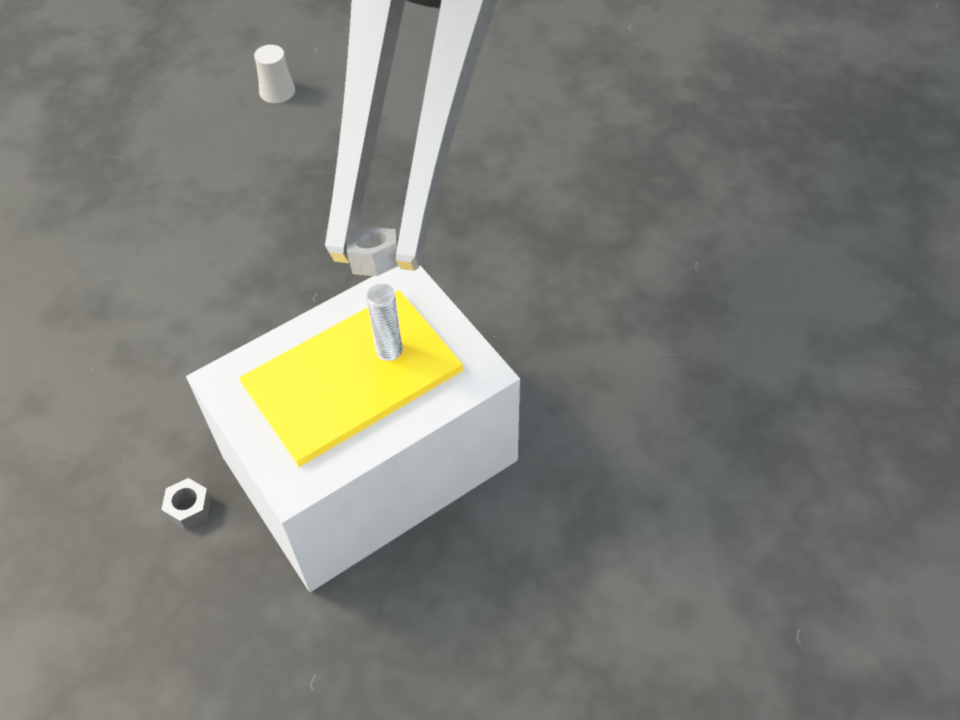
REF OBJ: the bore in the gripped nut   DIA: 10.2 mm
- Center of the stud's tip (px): [380, 293]
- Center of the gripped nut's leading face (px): [376, 263]
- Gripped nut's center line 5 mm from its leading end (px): [373, 249]
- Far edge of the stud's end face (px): [378, 283]
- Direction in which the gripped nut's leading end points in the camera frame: [0.15, 0.80, 0.58]
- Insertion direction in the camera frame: [0.02, 0.57, 0.82]
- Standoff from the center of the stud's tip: 15 mm
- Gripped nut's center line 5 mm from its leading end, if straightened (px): [375, 252]
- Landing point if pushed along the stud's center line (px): [381, 291]
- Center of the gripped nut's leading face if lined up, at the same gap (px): [376, 265]
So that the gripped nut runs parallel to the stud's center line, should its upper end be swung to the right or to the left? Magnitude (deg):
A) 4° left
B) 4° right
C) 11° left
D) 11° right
B
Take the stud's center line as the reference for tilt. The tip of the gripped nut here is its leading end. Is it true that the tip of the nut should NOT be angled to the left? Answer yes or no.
no
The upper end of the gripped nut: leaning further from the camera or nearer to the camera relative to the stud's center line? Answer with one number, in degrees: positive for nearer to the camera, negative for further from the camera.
-20
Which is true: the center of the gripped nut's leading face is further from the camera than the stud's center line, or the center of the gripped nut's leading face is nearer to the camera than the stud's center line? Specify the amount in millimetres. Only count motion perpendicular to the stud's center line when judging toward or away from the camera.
Further, 1 mm
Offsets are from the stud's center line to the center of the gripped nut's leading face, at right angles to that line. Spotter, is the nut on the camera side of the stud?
No
